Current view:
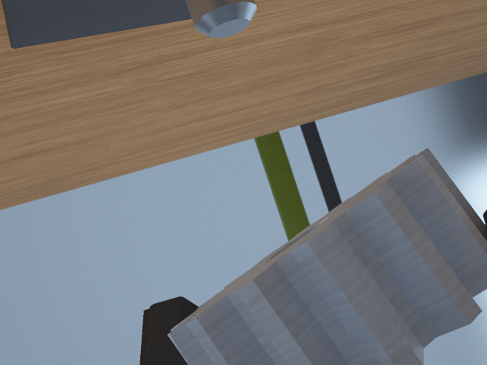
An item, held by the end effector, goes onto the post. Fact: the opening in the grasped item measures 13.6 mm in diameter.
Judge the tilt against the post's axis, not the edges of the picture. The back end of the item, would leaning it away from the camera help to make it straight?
Yes
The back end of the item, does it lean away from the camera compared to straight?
No
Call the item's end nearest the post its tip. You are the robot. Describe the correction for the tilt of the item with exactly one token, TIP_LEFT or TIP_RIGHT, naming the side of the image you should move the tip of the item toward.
TIP_RIGHT
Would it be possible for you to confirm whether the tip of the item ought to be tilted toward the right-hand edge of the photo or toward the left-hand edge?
It ought to be tilted toward the right-hand edge.
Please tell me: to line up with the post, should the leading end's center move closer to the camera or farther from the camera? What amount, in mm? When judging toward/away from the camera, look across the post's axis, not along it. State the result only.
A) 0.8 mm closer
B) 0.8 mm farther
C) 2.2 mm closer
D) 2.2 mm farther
D
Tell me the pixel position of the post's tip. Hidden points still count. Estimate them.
(229, 28)
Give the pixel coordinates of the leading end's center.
(296, 240)
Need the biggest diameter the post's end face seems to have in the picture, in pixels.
43 px
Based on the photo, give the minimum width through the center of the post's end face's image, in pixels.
15 px
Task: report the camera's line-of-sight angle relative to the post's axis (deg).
71°
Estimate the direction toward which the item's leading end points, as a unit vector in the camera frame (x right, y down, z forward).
[-0.58, -0.81, 0.06]
